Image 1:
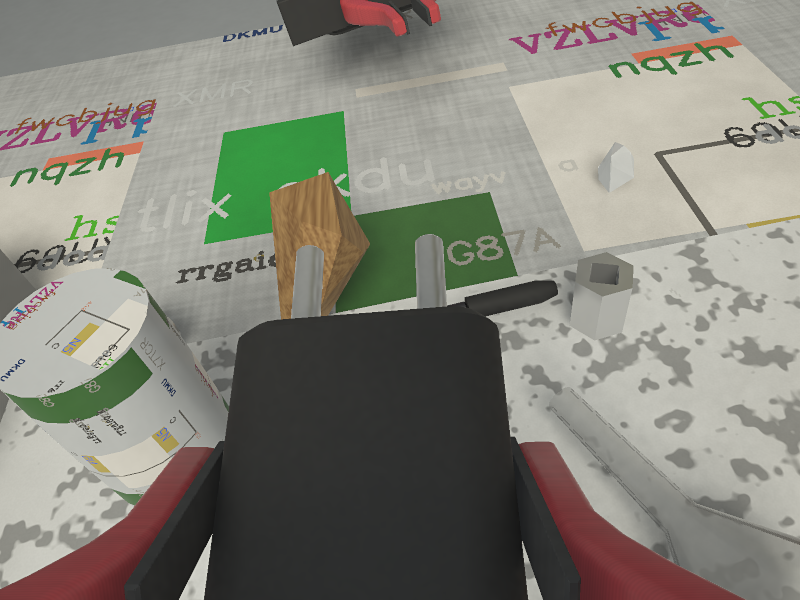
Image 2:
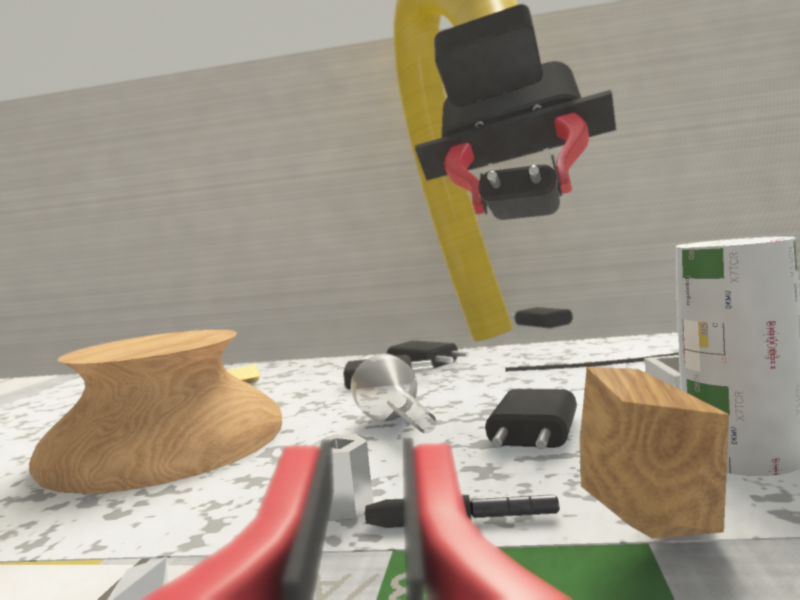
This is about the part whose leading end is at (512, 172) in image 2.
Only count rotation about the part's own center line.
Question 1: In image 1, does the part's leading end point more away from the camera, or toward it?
Away
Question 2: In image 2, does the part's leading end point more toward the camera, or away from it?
Toward
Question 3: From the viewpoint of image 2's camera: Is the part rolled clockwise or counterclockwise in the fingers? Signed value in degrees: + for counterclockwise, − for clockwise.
-8
